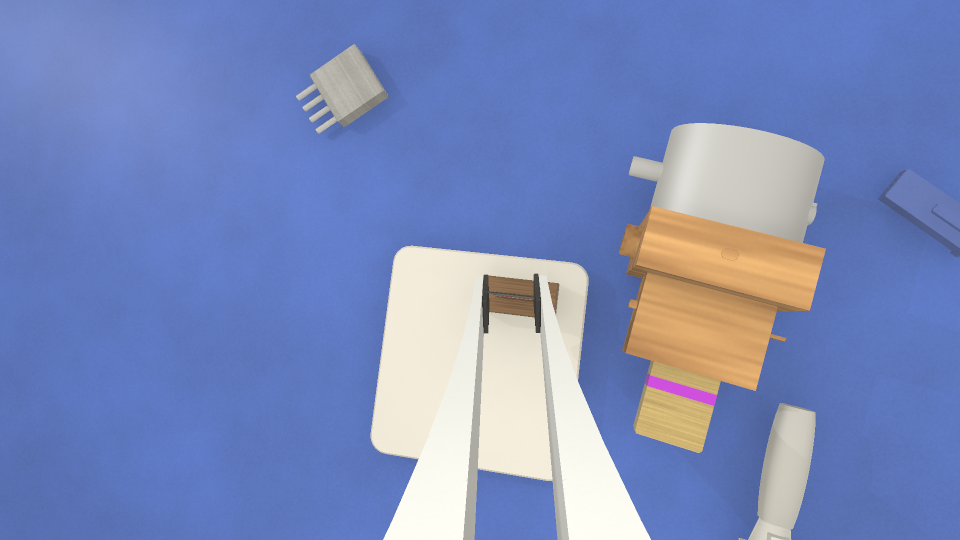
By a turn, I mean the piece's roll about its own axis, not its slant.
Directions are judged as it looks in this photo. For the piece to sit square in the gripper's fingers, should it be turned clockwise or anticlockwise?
anticlockwise
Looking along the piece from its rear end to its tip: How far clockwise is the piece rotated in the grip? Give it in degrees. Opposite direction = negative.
7.8
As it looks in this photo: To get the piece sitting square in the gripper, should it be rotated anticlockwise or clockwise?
anticlockwise
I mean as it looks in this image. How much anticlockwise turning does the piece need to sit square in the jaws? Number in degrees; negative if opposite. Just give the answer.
7.8
